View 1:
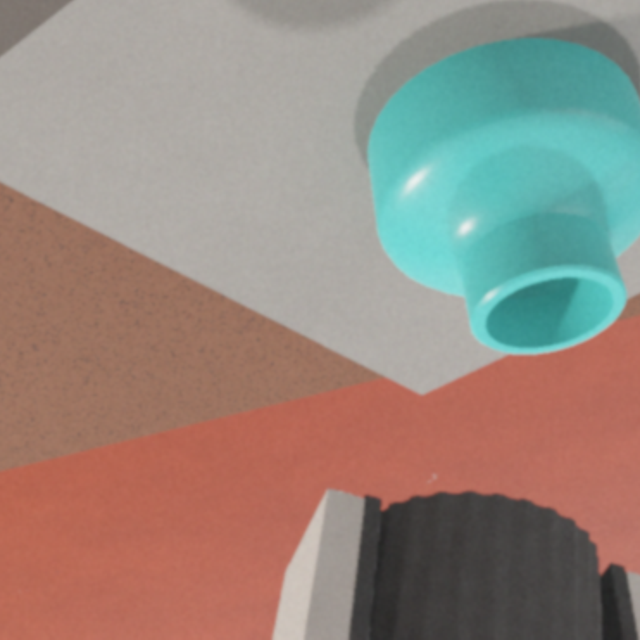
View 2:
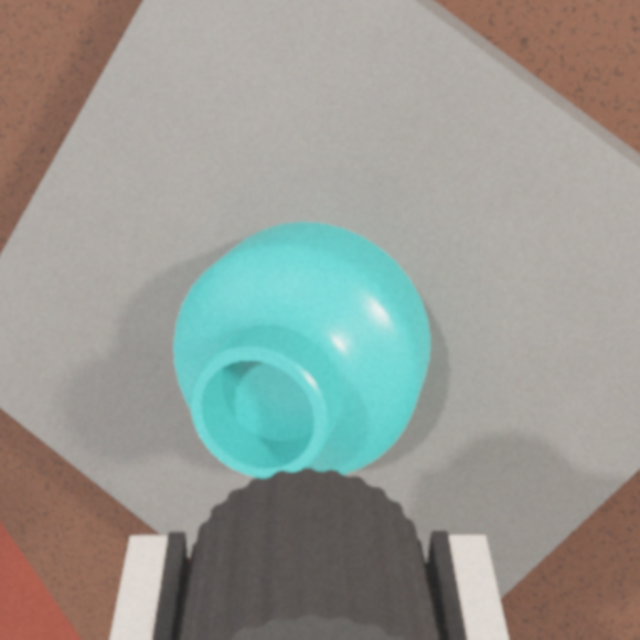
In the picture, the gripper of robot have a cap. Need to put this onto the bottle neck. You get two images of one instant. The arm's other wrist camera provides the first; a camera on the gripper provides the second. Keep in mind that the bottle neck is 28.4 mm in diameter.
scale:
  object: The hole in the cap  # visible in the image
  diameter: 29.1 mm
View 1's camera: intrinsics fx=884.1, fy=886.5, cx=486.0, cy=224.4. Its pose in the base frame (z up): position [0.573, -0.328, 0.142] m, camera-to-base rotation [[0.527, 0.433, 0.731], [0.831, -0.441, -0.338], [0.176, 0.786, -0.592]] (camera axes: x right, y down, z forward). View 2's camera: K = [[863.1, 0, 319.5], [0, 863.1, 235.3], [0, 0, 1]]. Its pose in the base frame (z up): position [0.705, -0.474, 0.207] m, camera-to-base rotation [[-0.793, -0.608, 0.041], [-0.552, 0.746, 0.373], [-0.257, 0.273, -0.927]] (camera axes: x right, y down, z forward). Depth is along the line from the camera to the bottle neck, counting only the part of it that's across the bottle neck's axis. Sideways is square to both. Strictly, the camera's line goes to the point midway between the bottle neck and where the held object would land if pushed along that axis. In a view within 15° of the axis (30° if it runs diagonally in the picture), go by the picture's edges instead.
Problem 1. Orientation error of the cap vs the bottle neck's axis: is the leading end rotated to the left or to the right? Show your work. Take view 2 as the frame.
Leading end at (307, 566)
10 mm back along its center line: (308, 618)
If it were straight, that would be at (287, 613)
The difference has a component of 21.2 px to the right
At about 7.59 px/mm, that's 21.2 / 7.59 = 2.8 mm
Its rear end leans asin(2.8 / 10) = 16° that way, so its leading end points to the left
So: Left
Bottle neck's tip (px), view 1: (549, 314)
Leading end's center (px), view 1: (477, 553)
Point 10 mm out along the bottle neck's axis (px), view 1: (562, 364)
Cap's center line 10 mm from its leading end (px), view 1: (472, 626)
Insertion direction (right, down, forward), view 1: [-0.18, -0.79, 0.59]
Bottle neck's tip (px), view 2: (256, 415)
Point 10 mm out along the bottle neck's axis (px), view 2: (239, 440)
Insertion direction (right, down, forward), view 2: [0.26, -0.27, 0.93]
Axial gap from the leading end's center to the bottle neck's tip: 41.0 mm
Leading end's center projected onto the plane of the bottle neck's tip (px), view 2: (366, 430)
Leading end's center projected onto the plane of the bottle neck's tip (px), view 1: (435, 306)
